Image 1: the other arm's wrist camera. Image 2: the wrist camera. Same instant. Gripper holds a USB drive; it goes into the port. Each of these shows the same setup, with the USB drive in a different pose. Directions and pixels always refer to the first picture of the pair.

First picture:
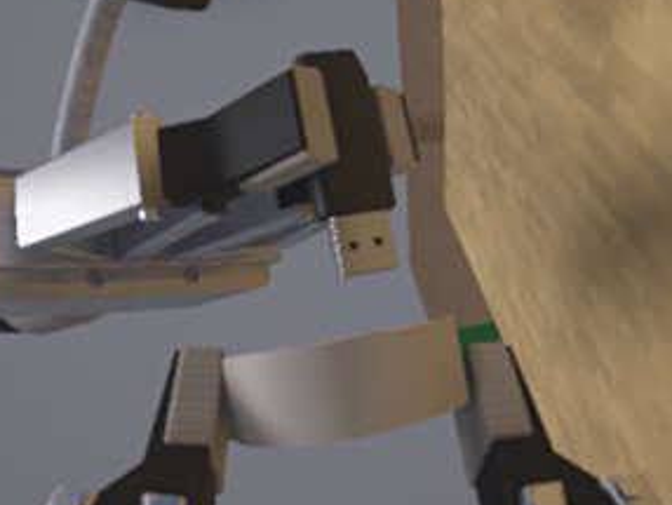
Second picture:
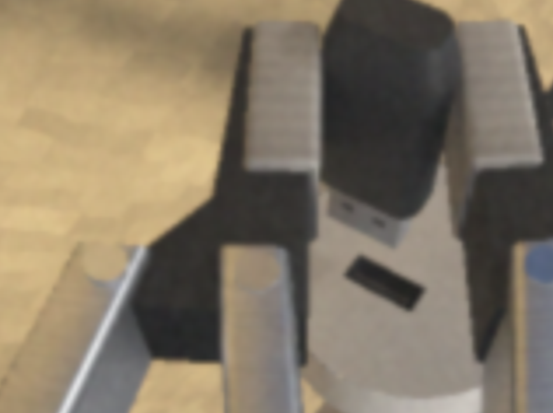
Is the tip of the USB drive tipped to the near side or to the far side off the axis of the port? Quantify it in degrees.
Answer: 2° to the far side

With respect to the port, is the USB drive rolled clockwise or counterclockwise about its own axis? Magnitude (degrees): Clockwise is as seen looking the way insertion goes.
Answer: 2° counterclockwise

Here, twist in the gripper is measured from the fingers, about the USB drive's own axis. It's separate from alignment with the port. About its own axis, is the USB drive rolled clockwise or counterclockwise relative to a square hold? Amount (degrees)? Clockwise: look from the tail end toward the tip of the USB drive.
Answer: 31° clockwise

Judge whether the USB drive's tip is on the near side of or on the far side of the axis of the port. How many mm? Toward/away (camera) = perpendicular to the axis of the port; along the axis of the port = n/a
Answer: 0.8 mm to the near side
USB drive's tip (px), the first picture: (368, 273)

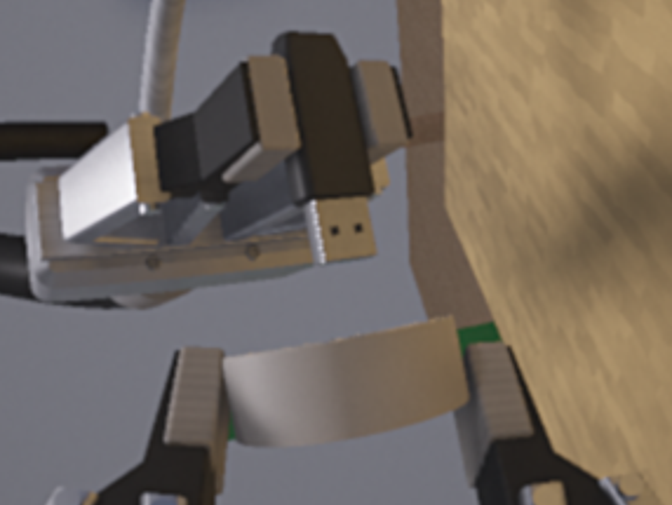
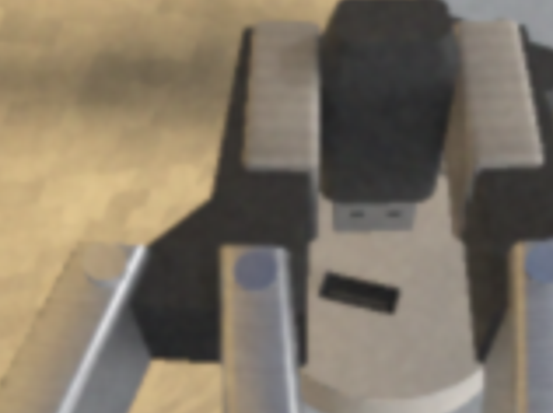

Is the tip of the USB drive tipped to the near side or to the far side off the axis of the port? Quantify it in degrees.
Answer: 1° to the far side

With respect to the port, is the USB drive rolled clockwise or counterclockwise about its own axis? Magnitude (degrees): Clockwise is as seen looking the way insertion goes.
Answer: 16° counterclockwise

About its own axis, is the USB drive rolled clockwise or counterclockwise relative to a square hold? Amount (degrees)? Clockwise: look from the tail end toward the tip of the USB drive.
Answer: 0°

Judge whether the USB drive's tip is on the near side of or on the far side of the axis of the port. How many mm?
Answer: 6.1 mm to the near side
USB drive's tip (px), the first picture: (346, 260)
